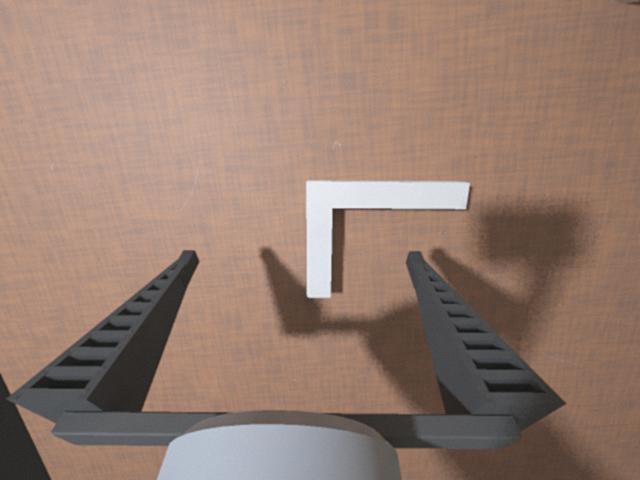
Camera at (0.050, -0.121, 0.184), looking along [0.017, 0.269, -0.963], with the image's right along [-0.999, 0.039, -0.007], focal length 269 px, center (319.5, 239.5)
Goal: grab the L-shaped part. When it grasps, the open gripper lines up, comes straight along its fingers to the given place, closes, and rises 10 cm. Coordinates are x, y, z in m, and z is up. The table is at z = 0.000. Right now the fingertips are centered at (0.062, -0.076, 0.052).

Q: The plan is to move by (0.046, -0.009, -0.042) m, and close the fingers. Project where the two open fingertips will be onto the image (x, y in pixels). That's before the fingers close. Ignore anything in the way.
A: (154, 223) and (317, 224)

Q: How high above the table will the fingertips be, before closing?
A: 0.010 m

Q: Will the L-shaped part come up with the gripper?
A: No.

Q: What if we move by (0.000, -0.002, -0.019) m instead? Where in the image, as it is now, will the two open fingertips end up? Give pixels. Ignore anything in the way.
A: (211, 242) and (397, 243)

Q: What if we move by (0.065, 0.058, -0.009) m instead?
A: (115, 344) and (291, 346)

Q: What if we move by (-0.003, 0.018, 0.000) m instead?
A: (208, 287) and (410, 289)

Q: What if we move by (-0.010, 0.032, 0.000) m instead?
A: (225, 310) and (422, 311)
